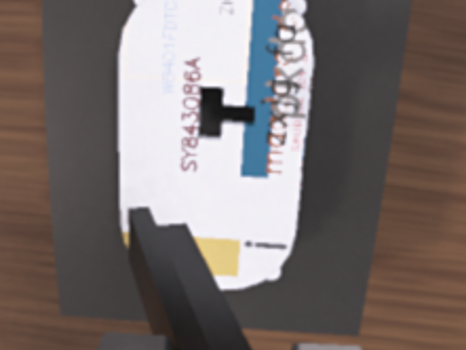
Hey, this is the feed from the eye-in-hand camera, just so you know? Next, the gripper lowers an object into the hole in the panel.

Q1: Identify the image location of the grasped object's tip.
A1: [157, 232]
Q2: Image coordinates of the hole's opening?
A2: [226, 114]
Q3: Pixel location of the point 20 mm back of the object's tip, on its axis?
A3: [177, 279]
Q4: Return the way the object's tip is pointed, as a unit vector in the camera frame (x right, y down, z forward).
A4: [-0.33, -0.50, 0.80]
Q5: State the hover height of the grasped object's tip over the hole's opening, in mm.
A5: 38.2
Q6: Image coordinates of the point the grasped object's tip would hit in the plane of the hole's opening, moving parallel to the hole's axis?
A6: [179, 165]
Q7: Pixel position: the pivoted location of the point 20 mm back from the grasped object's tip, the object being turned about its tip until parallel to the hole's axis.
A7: [141, 281]
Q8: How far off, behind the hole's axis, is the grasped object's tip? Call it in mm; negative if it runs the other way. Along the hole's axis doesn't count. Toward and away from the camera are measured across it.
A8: 16.8
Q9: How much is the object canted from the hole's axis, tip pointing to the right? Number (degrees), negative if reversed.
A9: -18
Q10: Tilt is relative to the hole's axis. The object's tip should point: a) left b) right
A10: b
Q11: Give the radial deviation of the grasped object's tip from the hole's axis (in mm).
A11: 18.6
